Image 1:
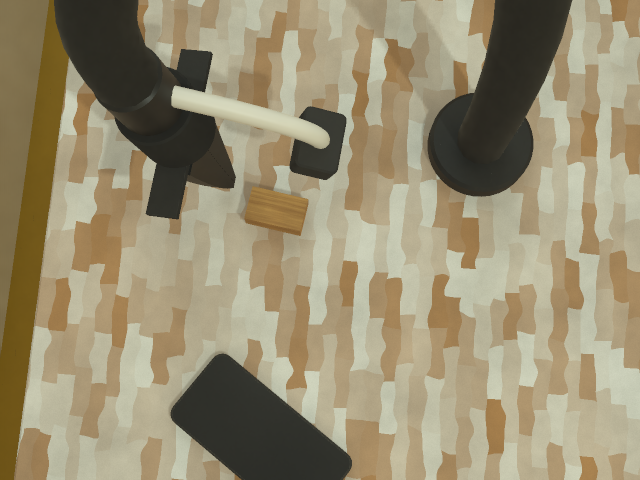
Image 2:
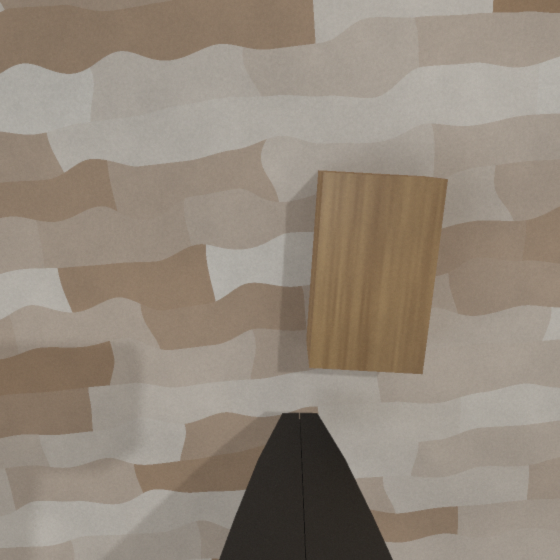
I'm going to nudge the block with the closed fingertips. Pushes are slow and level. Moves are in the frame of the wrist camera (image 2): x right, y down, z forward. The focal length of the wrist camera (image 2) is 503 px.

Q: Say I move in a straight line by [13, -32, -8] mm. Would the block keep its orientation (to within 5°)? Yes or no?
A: Yes

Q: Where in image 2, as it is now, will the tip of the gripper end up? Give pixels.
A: [348, 316]

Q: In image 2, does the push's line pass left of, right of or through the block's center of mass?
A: Through it

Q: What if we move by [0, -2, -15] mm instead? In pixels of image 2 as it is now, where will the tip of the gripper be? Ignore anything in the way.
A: [301, 438]
